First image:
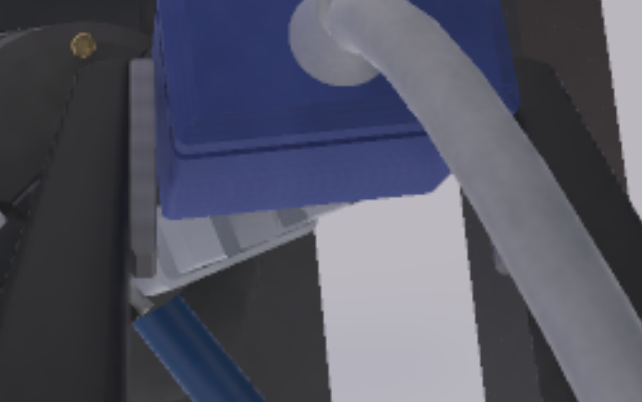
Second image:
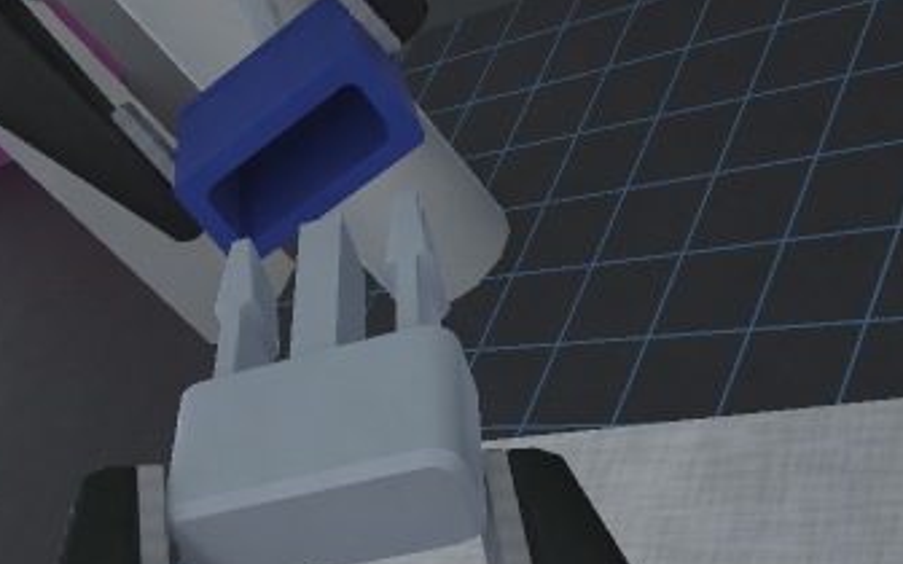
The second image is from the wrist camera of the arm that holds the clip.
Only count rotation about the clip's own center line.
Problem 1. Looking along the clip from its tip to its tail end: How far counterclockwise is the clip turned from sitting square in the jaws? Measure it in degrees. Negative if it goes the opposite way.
-22
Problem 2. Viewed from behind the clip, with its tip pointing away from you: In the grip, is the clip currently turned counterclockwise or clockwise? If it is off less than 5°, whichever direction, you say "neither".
counterclockwise
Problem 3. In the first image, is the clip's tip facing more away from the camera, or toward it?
toward
